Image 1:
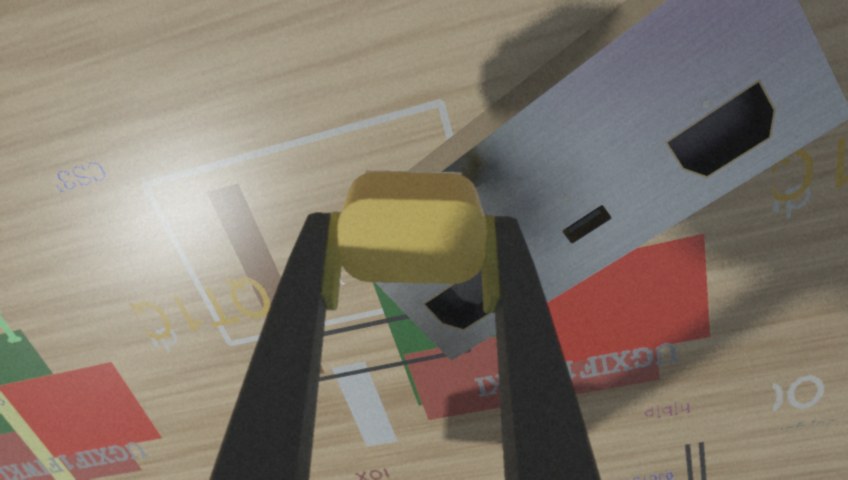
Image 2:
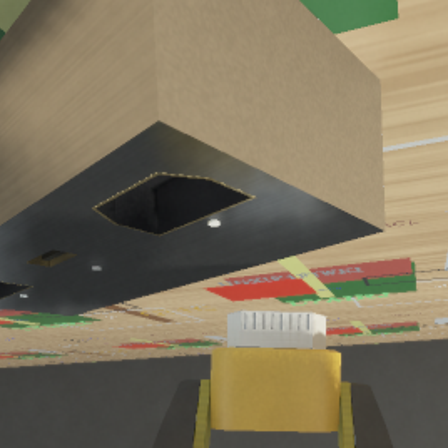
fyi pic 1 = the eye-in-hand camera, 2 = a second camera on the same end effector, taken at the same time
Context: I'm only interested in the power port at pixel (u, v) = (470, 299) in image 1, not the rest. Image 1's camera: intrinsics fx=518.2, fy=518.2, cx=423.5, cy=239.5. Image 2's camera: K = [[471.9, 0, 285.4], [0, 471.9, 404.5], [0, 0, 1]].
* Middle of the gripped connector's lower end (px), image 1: (413, 197)
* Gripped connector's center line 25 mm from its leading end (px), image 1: (412, 241)
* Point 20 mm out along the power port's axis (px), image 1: (473, 341)
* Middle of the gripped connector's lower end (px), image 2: (277, 315)
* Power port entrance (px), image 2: (165, 206)
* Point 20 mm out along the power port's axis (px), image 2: (171, 337)
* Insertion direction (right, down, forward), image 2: [-0.04, -1.00, -0.03]
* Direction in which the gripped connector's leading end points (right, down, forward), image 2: [0.02, -1.00, -0.04]
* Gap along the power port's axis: 11.7 mm
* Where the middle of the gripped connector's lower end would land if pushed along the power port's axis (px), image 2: (274, 264)
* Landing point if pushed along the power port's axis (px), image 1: (416, 181)
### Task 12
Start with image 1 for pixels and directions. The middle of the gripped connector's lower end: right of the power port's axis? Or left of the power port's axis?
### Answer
Left
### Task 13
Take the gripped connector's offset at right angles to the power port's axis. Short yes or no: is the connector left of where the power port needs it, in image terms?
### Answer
Yes
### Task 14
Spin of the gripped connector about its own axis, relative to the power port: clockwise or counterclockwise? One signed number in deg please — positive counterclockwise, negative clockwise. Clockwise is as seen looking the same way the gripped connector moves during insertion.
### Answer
-41
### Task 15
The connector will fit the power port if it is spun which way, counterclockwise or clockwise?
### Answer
counterclockwise
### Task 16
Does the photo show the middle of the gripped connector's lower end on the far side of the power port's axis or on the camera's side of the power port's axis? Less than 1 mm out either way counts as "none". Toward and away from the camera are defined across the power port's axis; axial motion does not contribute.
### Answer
Camera's side
